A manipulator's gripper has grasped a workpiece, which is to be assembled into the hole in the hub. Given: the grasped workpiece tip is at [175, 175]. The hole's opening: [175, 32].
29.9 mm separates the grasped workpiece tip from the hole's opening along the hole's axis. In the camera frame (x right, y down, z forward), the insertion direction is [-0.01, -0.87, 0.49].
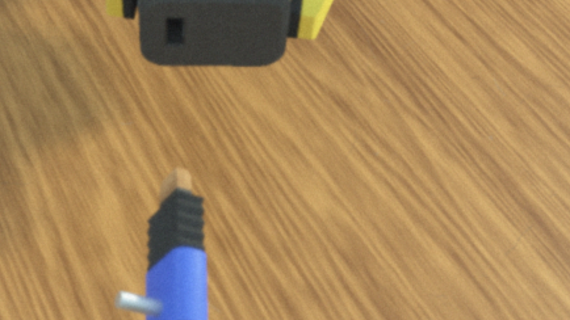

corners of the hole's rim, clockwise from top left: [166, 19], [183, 19], [183, 45], [167, 45]
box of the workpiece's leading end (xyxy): [163, 167, 187, 183]
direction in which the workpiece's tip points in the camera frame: [-0.01, -0.89, 0.45]
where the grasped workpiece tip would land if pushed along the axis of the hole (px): [175, 41]

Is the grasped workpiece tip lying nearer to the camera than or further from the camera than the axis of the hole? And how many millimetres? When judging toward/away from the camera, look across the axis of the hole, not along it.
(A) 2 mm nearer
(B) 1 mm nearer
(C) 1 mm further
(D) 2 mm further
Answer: D

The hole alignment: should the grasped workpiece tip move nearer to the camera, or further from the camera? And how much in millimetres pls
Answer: 2 mm nearer

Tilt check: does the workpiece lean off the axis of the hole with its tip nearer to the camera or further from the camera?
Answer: nearer

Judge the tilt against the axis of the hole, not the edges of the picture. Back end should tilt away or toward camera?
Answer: toward

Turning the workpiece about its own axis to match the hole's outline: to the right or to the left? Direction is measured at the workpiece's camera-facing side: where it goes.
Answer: left

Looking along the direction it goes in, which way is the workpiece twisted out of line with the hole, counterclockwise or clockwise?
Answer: It's twisted 28° clockwise out of line.

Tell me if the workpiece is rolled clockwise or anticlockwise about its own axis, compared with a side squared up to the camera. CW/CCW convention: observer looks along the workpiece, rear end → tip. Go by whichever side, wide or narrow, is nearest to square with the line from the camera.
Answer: clockwise
